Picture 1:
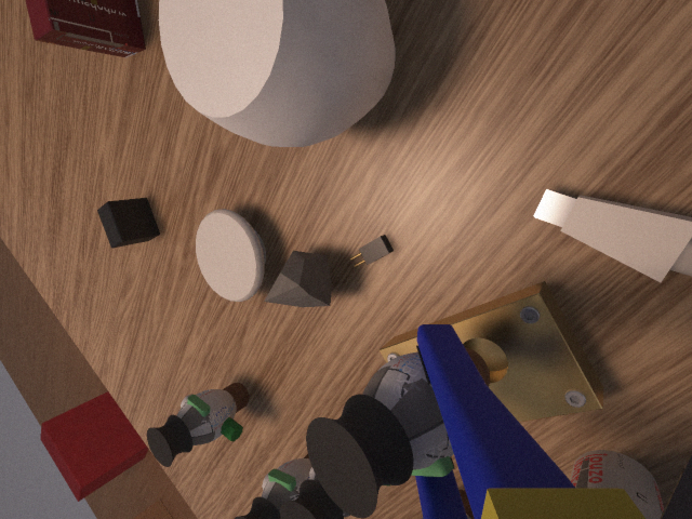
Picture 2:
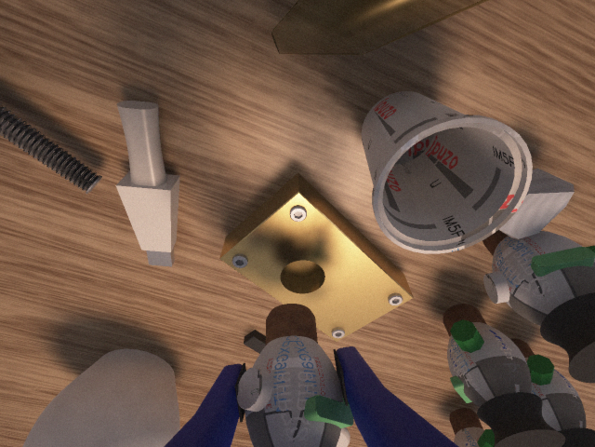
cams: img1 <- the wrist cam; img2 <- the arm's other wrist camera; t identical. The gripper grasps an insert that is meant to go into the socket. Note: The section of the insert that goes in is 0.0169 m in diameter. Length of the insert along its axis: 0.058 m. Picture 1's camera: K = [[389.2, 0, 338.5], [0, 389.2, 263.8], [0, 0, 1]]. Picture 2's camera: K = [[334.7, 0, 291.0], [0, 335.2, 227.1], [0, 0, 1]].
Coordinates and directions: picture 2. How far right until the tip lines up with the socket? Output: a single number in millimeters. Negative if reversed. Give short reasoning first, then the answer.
Tip at (290, 314), socket at (302, 277)
Gap along the axis ≈ 16.9 mm
Pushed straight in, it lands at (290, 280)
Its miss has a component of 11.9 px left
Scale that way ≈ 2.58 px/mm
Offset = 11.9 / 2.58 = 4.6 mm
Answer: 4.6
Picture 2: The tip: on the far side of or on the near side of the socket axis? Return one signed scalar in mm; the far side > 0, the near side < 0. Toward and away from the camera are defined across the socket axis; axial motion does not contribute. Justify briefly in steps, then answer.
Picture 2: tip at (290, 314), socket at (302, 277)
Picture 1: tip at (467, 369), socket at (482, 360)
Let g be the gap along the axis, d the offset away from picture 2's camera, and s the offset to the right in picture 2
s ≈ -4.6 mm
In picture 2 it looks 12.6 mm out along the axis: 0.68 g + 0.73 d + 0.02 s = 12.6
In picture 1 it looks -2.4 mm across the axis (right is positive): -0.98 d + 0.18 s = -2.4
Solving: g = 16.9 mm, d = 1.6 mm
Answer: 1.6
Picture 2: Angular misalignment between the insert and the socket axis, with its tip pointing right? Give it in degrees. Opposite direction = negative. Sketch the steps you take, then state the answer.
Tip at (290, 314)
30 mm back along its center line: (294, 409)
If it were straight, that would be at (289, 400)
The difference has a component of 4.1 px right
At about 3.59 px/mm, that's 4.1 / 3.59 = 1.1 mm
Its tail end leans asin(1.1 / 30) = 2° that way, so its tip points left
Answer: -2
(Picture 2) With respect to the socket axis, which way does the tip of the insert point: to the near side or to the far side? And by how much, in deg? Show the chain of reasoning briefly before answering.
If it were straight, the insert would be seen about 49° from end-on
It's seen about 61° from end-on
Its tail end leans 61 - 49 = 12° to the far side, so its tip points to the near side
Answer: Near side, 12°
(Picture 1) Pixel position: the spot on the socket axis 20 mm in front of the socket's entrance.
(465, 387)
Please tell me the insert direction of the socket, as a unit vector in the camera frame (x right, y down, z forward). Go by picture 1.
[0.56, -0.23, 0.80]
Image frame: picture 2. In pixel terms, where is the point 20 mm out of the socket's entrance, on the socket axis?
(304, 318)
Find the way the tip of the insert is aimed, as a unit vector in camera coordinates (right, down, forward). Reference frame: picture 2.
[-0.04, -0.72, 0.69]
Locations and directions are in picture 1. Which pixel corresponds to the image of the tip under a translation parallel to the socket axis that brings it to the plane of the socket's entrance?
(481, 348)
